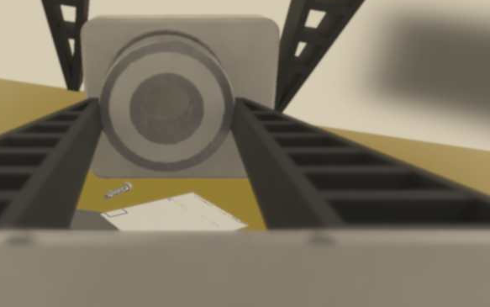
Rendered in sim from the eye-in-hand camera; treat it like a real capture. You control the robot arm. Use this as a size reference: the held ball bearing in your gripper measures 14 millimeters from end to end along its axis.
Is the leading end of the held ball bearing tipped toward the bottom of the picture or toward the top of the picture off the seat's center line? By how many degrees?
0 degrees
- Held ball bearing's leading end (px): [166, 98]
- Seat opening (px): [165, 92]
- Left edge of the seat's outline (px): [105, 92]
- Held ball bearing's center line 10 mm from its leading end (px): [166, 106]
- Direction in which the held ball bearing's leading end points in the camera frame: [0.00, -0.33, 0.94]
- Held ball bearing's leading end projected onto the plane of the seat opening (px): [166, 92]
